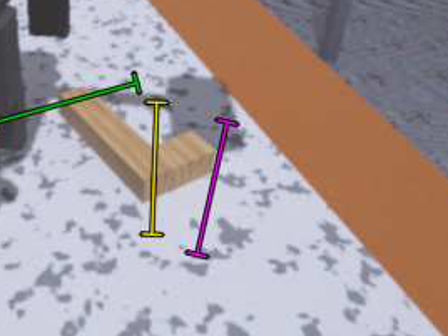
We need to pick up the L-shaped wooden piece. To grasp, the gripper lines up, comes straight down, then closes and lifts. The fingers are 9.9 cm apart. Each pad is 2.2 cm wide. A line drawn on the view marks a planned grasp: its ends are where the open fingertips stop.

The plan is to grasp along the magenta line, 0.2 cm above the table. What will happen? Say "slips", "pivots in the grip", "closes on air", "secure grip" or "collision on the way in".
slips
